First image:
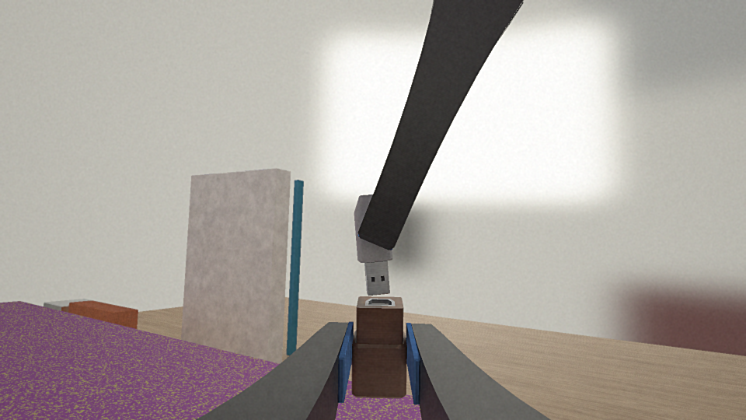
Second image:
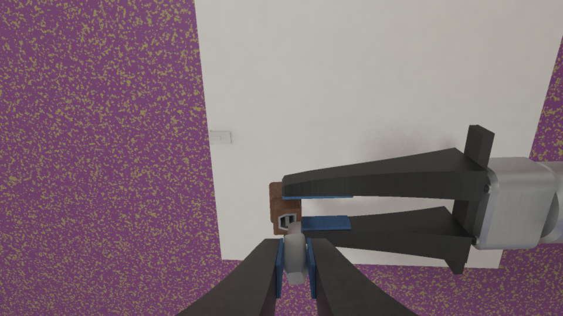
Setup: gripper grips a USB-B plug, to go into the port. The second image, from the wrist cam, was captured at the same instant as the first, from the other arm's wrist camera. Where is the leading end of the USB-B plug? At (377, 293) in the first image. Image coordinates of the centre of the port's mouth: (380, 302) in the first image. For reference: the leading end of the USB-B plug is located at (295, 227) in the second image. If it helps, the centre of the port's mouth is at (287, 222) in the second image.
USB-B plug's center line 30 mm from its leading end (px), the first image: (371, 212)
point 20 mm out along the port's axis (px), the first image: (380, 249)
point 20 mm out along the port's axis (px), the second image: (290, 243)
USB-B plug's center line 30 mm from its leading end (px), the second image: (295, 268)
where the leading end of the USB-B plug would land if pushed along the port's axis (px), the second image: (294, 222)
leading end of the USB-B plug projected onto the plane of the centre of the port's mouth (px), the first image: (377, 304)
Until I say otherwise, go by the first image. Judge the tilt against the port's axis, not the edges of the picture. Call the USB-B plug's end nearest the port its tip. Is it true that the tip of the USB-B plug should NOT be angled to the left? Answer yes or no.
no
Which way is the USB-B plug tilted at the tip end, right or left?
Right
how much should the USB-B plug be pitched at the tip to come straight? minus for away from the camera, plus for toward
-5°
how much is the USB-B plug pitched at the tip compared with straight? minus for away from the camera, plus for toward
+5°
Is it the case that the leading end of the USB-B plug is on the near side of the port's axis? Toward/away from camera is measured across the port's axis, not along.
yes
